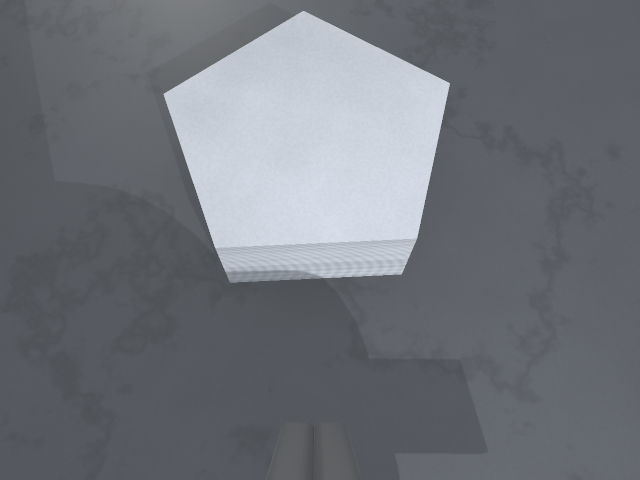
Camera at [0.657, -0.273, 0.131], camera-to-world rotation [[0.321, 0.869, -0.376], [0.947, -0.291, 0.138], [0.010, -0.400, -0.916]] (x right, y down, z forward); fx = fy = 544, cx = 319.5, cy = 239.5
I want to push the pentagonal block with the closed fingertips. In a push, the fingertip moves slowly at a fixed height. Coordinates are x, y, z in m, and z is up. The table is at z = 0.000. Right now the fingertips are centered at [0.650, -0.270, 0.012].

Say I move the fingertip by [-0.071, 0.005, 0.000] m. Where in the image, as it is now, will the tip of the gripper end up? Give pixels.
[244, 152]

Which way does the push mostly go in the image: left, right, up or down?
up

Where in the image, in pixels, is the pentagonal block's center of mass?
[310, 153]

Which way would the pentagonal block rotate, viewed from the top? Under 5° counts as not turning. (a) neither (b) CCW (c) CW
c

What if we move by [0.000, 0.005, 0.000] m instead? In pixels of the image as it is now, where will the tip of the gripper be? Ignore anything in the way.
[337, 428]
